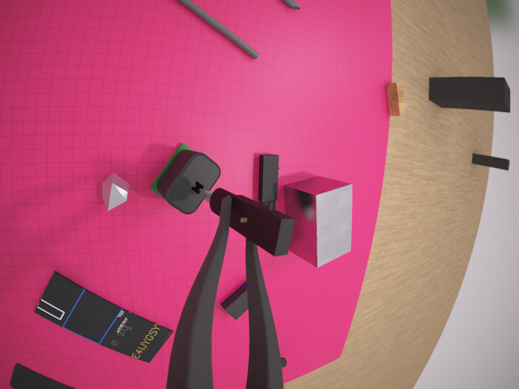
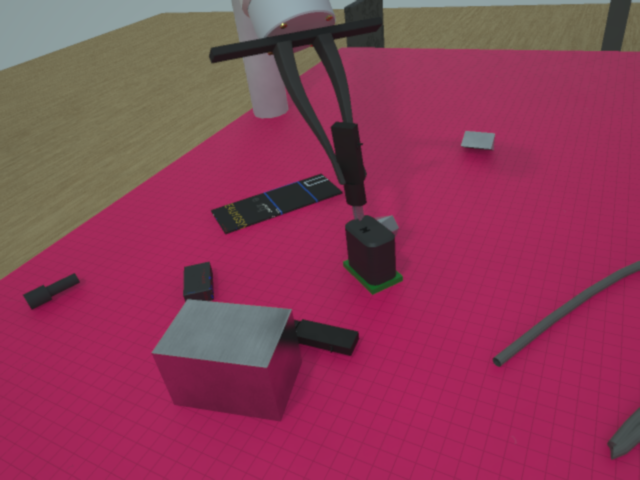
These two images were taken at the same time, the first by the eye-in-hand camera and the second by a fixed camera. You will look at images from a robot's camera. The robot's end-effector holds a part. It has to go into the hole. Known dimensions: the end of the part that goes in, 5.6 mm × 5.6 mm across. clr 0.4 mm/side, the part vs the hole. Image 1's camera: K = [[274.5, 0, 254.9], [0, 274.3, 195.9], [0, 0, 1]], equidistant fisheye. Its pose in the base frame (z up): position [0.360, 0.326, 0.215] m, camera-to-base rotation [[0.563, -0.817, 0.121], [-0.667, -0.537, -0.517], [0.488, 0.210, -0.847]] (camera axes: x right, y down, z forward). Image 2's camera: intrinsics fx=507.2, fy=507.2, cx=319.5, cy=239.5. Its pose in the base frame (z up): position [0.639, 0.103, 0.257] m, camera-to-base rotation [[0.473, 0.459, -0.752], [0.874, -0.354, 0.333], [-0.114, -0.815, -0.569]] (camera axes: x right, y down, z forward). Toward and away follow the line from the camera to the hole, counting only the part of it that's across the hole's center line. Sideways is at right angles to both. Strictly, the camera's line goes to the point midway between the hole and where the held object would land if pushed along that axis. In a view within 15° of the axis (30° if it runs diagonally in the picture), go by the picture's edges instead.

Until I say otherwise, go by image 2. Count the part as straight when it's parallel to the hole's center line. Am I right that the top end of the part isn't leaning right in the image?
Yes

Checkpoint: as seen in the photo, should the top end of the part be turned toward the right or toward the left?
right

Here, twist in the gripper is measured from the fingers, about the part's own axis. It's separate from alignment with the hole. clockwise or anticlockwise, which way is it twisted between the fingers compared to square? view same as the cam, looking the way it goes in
anticlockwise

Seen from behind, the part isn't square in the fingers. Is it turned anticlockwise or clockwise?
anticlockwise

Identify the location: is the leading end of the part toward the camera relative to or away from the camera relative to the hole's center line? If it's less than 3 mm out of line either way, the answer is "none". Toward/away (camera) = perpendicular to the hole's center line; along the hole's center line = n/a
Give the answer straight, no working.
none

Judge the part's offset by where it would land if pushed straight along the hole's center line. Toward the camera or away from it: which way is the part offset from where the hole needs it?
Toward

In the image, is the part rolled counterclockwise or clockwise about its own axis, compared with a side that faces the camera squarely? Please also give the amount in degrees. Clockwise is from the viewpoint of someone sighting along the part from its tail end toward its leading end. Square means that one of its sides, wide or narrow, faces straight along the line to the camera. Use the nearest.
Hard to tell from this view: somewhere between 42° clockwise and 14° counterclockwise. A closer look or another angle would help.

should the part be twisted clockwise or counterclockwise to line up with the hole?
clockwise

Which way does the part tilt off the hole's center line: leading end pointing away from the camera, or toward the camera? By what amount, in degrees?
Away, 4°
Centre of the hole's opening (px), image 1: [197, 187]
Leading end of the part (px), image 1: [208, 195]
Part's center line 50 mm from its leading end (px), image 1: [251, 219]
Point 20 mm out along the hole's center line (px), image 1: [207, 194]
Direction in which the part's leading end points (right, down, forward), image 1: [-0.56, -0.24, 0.80]
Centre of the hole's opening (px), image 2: [364, 229]
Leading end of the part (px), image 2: [359, 217]
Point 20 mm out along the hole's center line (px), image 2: [363, 207]
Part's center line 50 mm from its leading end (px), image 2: [349, 158]
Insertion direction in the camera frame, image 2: [0.11, 0.81, 0.57]
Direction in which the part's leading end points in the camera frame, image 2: [0.18, 0.77, 0.61]
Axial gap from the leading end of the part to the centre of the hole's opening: 12.2 mm
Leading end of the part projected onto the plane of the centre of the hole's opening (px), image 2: [360, 231]
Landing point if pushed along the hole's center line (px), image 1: [202, 191]
